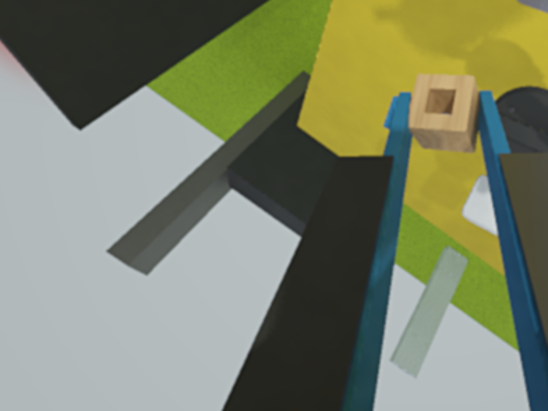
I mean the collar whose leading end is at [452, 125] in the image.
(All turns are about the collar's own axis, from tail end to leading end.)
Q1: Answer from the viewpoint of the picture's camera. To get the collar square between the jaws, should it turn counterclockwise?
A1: Yes
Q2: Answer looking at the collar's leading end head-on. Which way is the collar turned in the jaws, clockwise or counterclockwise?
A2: Counterclockwise
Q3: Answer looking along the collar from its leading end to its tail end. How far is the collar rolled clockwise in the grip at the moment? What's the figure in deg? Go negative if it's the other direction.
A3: -11
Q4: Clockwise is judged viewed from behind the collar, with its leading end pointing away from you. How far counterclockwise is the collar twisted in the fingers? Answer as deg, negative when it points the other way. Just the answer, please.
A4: -11
